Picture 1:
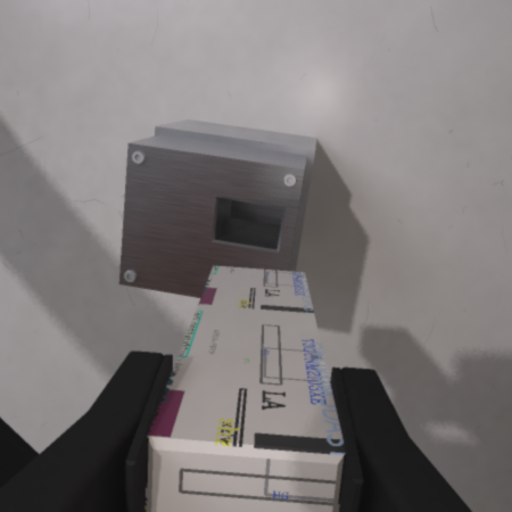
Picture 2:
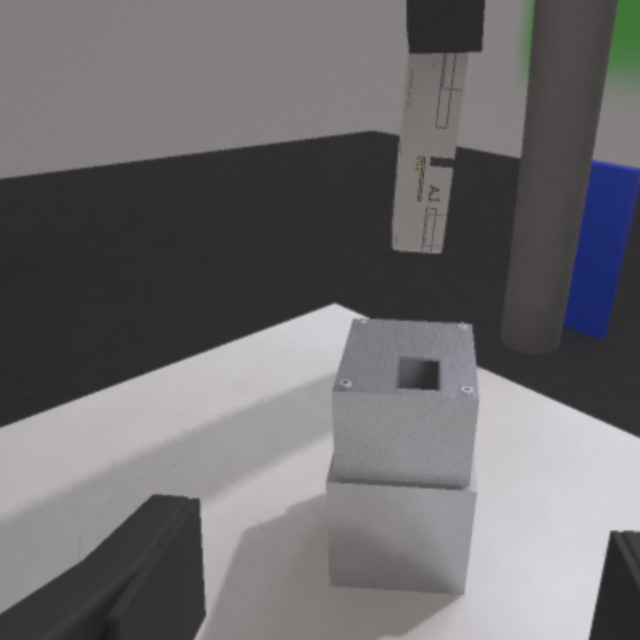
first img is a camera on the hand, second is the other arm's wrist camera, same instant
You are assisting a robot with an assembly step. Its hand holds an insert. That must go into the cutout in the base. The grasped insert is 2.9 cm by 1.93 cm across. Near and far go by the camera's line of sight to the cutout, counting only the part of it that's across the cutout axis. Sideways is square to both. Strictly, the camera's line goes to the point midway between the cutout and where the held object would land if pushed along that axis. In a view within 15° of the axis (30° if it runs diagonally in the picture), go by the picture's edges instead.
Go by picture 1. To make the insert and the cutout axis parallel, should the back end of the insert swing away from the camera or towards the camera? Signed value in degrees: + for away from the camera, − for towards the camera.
4.5

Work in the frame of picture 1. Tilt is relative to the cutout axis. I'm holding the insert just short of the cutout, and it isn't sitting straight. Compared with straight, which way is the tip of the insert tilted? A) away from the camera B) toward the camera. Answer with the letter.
A
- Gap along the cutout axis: 71.3 mm
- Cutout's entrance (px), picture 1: x=247, y=224

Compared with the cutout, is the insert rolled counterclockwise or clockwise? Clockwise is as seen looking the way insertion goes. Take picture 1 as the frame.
Counterclockwise
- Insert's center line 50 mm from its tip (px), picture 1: x=251, y=368
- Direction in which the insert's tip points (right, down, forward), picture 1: [0.03, -0.22, 0.98]
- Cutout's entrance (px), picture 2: x=418, y=372
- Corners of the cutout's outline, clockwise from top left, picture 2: x=400, y=357, x=439, y=359, x=439, y=389, x=396, y=387
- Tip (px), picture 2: x=415, y=238

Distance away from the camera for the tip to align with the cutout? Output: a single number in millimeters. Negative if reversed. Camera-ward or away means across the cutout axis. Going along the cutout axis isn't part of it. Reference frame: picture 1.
-1.0
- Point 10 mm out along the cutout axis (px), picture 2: x=419, y=354
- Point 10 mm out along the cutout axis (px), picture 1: x=244, y=230
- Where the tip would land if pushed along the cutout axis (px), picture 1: x=275, y=238
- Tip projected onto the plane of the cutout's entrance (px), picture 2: x=408, y=386
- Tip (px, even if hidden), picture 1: x=257, y=296
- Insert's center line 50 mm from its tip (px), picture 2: x=429, y=109
